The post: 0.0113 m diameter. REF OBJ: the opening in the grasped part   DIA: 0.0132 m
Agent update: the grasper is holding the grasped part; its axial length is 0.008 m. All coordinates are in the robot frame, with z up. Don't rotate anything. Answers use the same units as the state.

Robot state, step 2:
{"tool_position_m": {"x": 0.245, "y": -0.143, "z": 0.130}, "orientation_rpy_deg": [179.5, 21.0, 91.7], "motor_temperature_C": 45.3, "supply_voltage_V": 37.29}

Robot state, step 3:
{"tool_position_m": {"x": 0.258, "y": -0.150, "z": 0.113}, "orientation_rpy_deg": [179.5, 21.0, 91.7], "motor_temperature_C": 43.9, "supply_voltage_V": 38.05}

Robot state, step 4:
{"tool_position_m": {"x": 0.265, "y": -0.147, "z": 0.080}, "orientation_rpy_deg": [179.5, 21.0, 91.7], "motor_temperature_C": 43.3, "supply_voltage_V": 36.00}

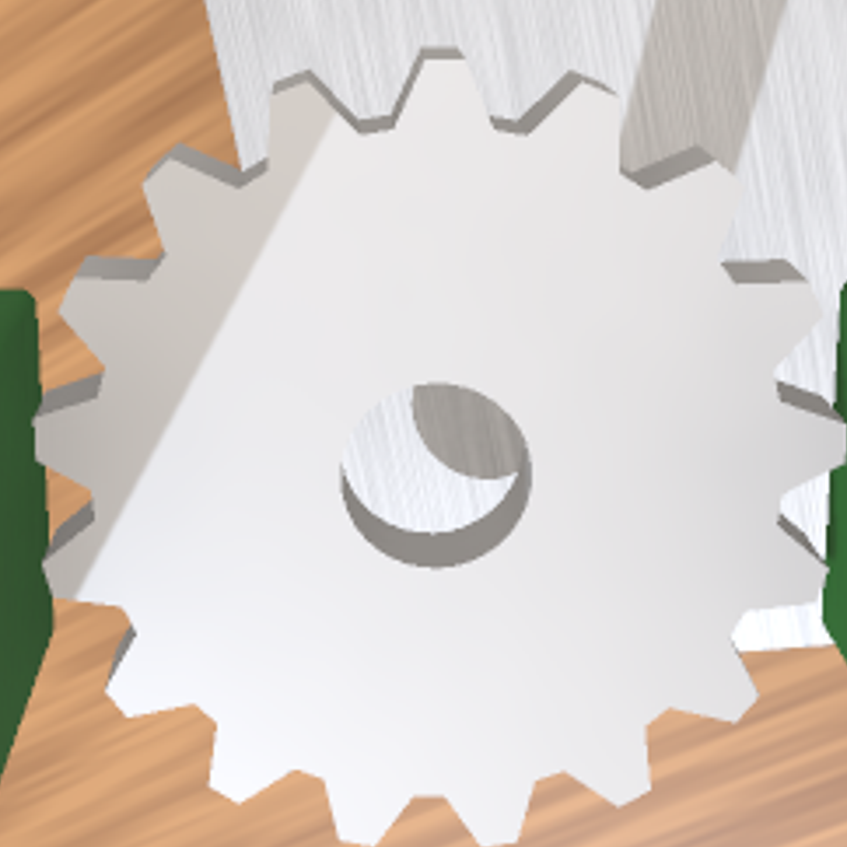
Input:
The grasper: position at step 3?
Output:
{"x": 0.258, "y": -0.150, "z": 0.113}

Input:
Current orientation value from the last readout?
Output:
[179.5, 21.0, 91.7]

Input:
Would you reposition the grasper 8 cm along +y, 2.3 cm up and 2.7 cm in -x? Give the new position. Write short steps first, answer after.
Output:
Now at {"x": 0.265, "y": -0.147, "z": 0.080}
Move by {"x": -0.027, "y": 0.080, "z": 0.023}
x: 0.265 - 0.027 = 0.238
y: -0.147 + 0.080 = -0.067
z: 0.080 + 0.023 = 0.103
Answer: {"x": 0.238, "y": -0.067, "z": 0.103}
